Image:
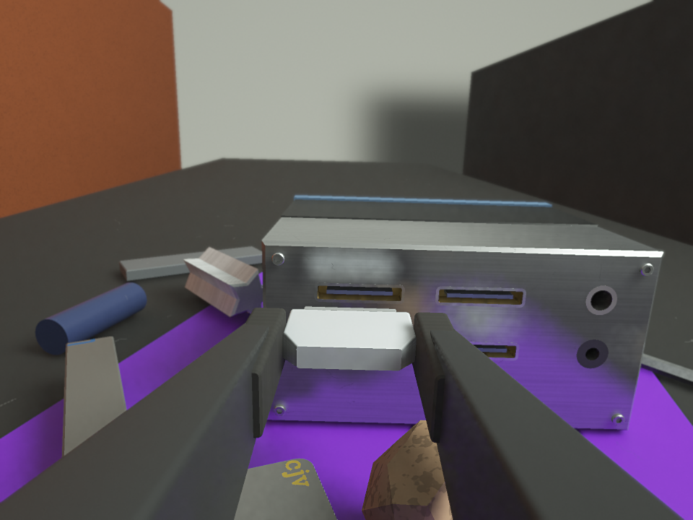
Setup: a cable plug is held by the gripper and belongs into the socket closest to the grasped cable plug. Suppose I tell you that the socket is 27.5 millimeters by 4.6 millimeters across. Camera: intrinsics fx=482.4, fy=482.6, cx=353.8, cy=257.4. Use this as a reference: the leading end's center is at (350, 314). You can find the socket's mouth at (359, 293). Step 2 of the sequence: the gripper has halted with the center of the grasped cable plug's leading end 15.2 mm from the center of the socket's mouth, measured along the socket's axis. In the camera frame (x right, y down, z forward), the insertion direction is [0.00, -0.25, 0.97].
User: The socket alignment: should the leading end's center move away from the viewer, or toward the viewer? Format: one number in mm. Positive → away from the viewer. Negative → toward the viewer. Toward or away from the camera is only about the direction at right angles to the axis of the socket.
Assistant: -1.3

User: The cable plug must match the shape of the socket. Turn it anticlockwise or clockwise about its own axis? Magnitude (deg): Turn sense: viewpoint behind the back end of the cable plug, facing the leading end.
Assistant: 0°

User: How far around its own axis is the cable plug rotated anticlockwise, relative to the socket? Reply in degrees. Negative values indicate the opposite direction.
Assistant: 0

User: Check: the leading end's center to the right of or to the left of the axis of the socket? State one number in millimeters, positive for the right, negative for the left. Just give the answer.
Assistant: -2.9

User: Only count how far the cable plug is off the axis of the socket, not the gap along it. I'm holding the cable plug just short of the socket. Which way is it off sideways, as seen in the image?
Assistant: Left.

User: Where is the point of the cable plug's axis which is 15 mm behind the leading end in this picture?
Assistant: (349, 335)

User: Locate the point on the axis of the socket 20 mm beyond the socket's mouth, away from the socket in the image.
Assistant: (360, 316)

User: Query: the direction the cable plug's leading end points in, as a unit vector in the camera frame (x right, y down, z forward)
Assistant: [0.00, -0.26, 0.97]

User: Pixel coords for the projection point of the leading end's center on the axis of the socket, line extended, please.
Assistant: (360, 310)

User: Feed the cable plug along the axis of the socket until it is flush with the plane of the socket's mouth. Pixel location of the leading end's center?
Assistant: (350, 297)

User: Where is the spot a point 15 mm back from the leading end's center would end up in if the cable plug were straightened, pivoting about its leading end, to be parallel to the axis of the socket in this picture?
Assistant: (349, 334)
